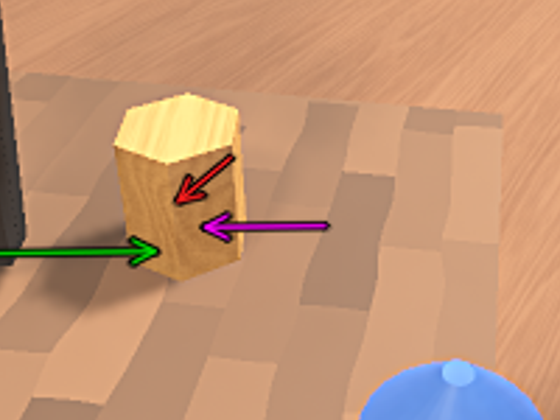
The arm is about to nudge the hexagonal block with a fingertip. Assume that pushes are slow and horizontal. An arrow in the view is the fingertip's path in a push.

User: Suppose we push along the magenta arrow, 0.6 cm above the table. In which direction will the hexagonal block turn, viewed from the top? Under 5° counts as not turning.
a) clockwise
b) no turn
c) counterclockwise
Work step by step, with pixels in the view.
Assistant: The push goes from (325, 225) to (205, 227).
In the view, it goes mostly left.
The center of mass is at (184, 185). Projected to the push's height, it's at (189, 227).
The push's line passes through the center of mass.
Pushing left, through the center of mass, slides it with almost no turn.
Answer: b
